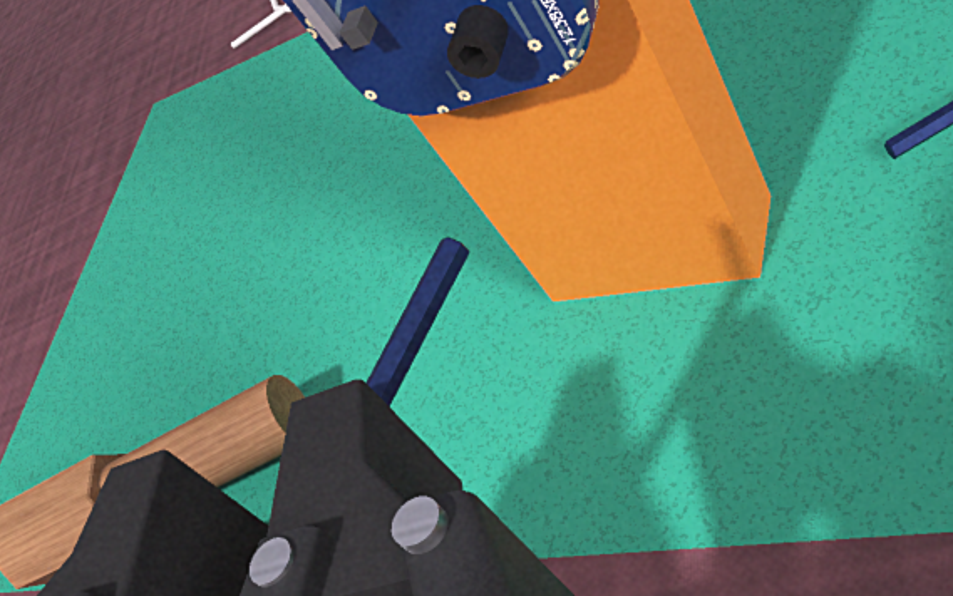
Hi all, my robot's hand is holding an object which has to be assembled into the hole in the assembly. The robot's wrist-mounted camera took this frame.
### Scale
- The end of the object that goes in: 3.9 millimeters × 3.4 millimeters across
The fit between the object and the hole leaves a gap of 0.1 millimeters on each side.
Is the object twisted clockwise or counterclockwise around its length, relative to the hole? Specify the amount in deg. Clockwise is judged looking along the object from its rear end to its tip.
0°
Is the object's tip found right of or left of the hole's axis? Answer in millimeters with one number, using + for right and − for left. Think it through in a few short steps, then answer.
Tip at (456, 244), hole at (472, 57)
Gap along the axis ≈ 29.2 mm
Pushed straight in, it lands at (510, 67)
Its miss has a component of 38.5 px right
Scale that way ≈ 7.55 px/mm
Offset = 38.5 / 7.55 = 5.1 mm
So: 5.1
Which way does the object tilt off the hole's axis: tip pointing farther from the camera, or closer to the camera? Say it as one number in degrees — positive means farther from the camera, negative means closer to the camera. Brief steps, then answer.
If it were straight, the object would be seen about 56° from end-on
It's seen about 74° from end-on
Its rear end leans 74 - 56 = 18° farther from the camera, so its tip points closer to the camera
So: -18
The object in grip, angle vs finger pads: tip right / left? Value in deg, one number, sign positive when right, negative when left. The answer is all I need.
36
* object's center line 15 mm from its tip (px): (398, 354)
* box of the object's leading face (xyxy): [442, 235, 470, 252]
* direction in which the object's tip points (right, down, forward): [0.45, -0.88, 0.12]
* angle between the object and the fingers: 38°
